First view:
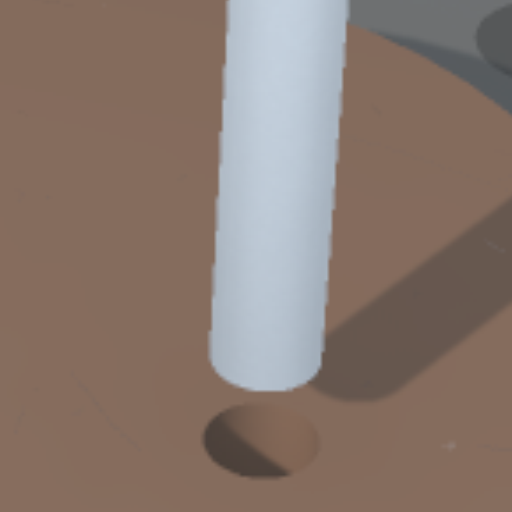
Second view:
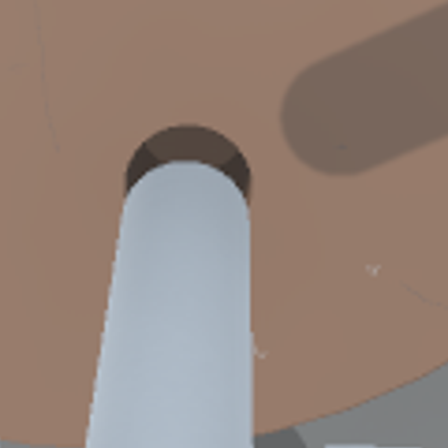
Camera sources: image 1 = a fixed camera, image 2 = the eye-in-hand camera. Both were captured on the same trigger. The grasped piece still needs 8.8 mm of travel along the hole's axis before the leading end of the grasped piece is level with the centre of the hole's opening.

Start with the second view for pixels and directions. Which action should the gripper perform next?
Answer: It's lined up and straight, so guide it straight in.
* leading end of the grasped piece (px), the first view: (265, 356)
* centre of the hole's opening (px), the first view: (261, 440)
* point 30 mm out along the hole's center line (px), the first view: (280, 145)
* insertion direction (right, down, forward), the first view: [-0.06, 0.84, 0.53]
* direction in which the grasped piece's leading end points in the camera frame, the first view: [-0.06, 0.85, 0.53]
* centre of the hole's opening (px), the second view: (188, 187)
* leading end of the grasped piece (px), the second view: (185, 223)
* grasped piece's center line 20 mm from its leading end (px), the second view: (178, 327)
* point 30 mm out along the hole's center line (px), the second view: (177, 338)
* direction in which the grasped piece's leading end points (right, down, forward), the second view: [0.01, -0.45, 0.89]
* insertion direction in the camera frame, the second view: [0.01, -0.45, 0.89]
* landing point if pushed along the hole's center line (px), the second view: (188, 184)
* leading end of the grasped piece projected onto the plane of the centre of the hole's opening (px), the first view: (260, 439)
